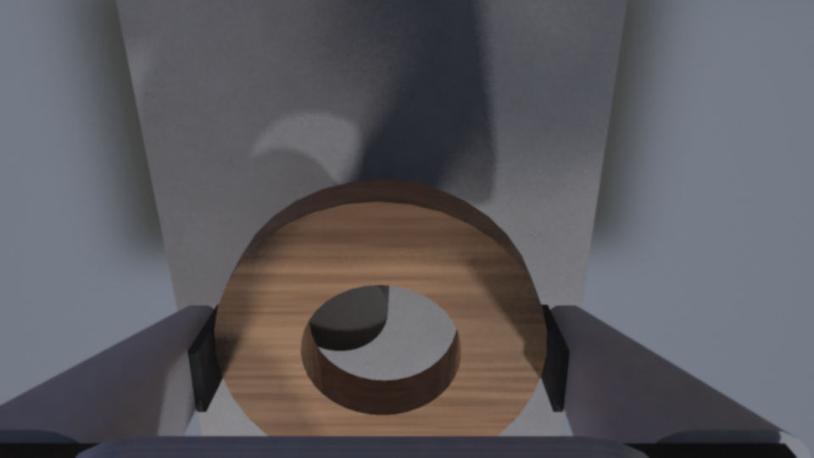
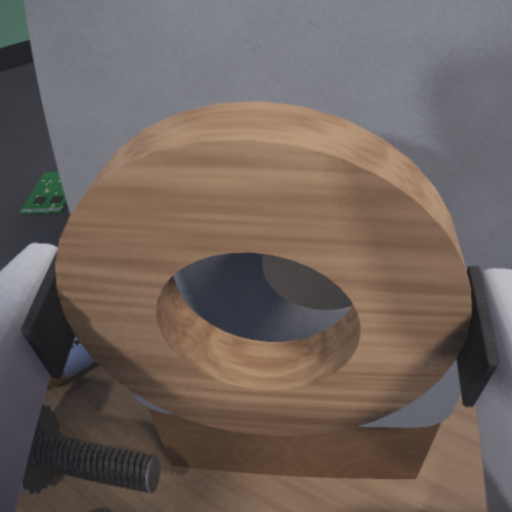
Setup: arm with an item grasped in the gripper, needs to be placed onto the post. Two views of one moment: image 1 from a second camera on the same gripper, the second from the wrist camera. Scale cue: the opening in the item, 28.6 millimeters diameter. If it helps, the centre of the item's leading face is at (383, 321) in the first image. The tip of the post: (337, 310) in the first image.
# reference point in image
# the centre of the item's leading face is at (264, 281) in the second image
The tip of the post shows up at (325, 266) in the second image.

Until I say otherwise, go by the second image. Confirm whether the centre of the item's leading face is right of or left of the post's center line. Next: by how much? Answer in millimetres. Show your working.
Leading end at (264, 281), post at (325, 266)
Gap along the axis ≈ 4.0 mm
Pushed straight on, it lands at (267, 263)
Its miss has a component of 58.1 px left
Scale that way ≈ 6.37 px/mm
Offset = 58.1 / 6.37 = 9.1 mm
So: left, 9.1 mm
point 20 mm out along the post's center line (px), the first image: (325, 376)
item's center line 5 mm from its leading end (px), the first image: (382, 337)
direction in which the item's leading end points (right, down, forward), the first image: [0.00, -0.44, 0.90]
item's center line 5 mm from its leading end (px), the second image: (260, 305)
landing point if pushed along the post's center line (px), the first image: (383, 310)
